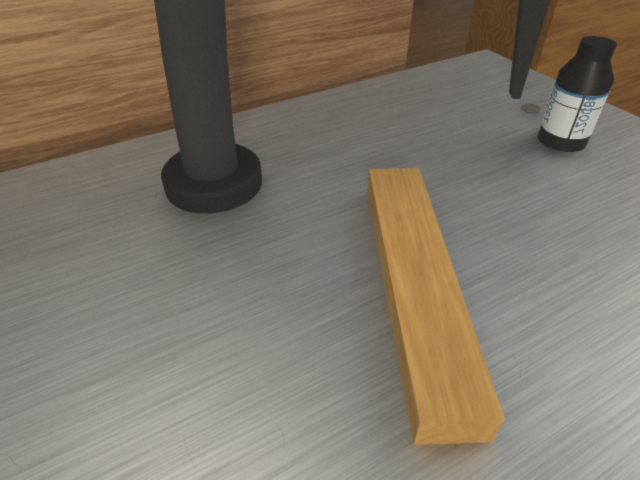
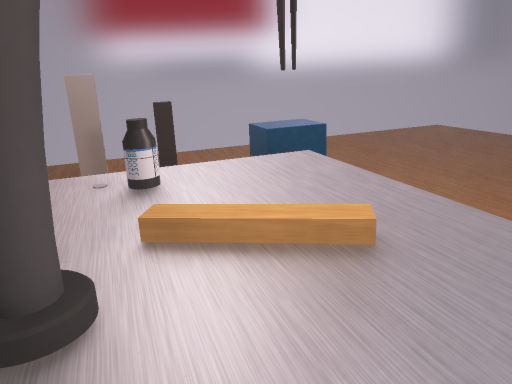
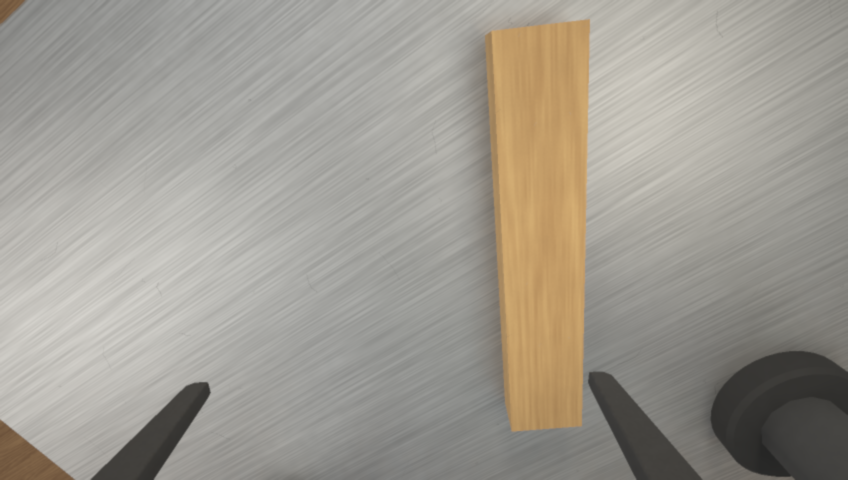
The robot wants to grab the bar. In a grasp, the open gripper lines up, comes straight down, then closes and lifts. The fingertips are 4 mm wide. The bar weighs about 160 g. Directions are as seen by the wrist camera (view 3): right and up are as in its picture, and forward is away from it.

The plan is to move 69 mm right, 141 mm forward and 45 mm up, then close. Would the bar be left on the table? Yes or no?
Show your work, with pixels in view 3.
Open fingertips: (455, 223) and (618, 217)
Their height above the table: 13 mm
Way in: clear.
The fingers overlap it by 13 mm from their tips.
Width at the pads: 43 mm
Once gripped, the pads press on it head-on.
Weight: about 160 g
Center of mass: (538, 251), 19 mm horizontally from the middle of where it's gripped
The pads can hold that.
Answer: No

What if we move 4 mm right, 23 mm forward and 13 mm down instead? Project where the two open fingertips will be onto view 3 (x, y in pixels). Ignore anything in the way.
(261, 406) and (573, 398)

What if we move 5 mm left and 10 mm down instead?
(188, 428) and (566, 419)
